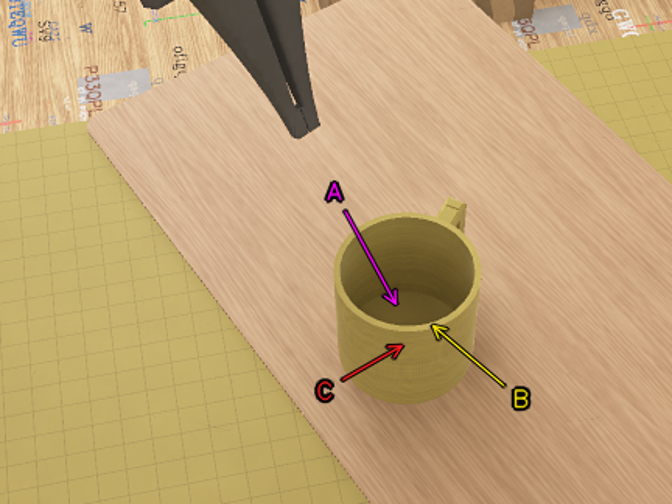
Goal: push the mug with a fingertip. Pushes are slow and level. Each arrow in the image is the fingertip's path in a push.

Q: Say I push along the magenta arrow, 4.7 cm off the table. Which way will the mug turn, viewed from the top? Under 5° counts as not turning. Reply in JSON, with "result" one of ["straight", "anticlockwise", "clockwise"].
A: {"result": "anticlockwise"}
